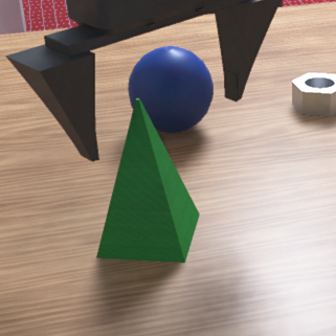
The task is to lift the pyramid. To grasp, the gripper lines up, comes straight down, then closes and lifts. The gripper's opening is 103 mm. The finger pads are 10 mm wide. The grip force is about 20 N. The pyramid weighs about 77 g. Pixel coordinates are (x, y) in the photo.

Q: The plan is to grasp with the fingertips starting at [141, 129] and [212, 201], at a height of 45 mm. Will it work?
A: No.
